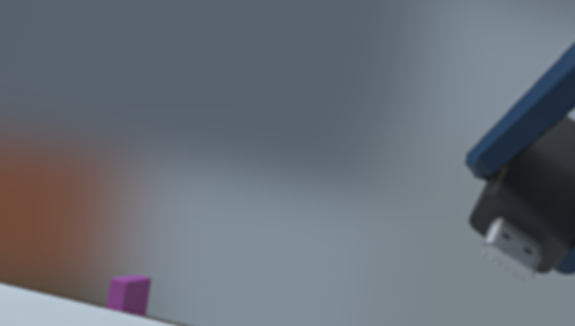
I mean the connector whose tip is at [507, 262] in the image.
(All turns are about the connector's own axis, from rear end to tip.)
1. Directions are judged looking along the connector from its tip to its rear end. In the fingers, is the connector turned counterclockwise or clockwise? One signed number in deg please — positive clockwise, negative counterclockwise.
-17

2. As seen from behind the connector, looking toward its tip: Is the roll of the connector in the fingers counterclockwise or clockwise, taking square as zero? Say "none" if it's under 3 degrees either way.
clockwise

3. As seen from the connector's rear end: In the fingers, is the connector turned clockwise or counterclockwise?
clockwise

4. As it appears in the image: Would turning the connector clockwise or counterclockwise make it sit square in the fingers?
clockwise
